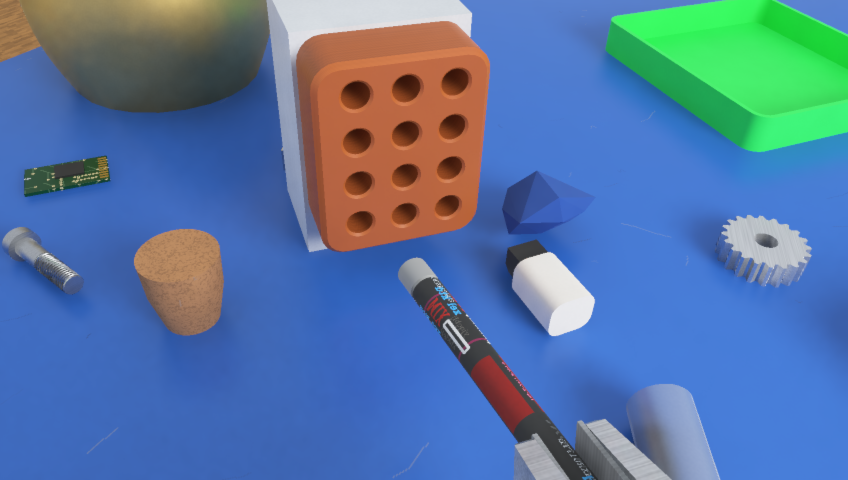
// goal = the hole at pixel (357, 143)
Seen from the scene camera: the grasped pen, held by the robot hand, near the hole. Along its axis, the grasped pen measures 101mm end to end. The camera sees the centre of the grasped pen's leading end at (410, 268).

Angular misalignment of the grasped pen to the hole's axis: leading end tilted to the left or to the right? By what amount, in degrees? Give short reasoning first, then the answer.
Leading end at (410, 268)
50 mm back along its center line: (506, 394)
If it were straight, that would be at (479, 407)
The difference has a component of 29.6 px to the right
At about 4.38 px/mm, that's 29.6 / 4.38 = 6.8 mm
Its back end leans asin(6.8 / 50) = 8° that way, so its leading end points to the left
So: 8 degrees left

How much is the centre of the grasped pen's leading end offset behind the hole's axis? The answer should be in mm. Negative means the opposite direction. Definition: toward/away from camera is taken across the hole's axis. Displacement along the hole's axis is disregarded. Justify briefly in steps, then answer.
Leading end at (410, 268), hole at (357, 143)
Gap along the axis ≈ 53.8 mm
Pushed straight in, it lands at (359, 166)
Its miss has a component of 22.0 px away from the viewer
Scale that way ≈ 2.51 px/mm
Offset = 22.0 / 2.51 = 8.8 mm
So: 8.8
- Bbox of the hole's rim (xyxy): [343, 130, 371, 155]
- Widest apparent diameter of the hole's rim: 29 px
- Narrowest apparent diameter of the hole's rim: 24 px
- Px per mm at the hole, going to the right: 3.1
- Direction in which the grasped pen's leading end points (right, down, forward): [-0.45, -0.55, 0.70]
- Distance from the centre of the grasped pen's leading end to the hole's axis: 9.3 mm
